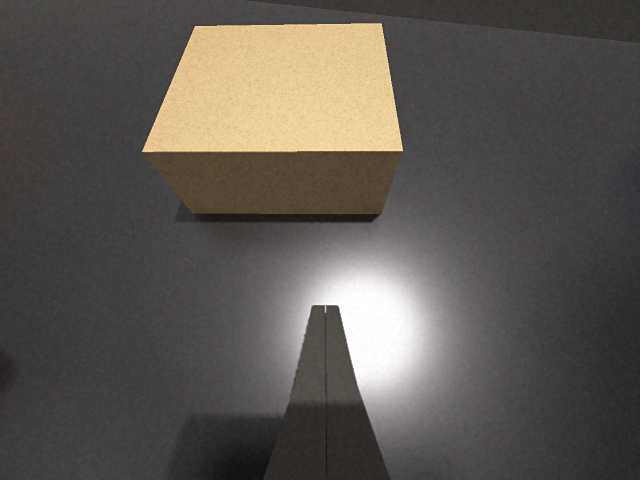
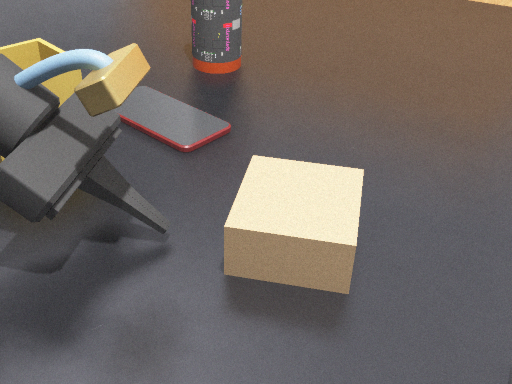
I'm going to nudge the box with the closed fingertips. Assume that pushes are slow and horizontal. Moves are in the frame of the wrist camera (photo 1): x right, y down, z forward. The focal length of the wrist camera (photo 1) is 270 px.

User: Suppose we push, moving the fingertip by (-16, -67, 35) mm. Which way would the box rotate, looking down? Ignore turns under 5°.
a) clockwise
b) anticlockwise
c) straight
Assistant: c
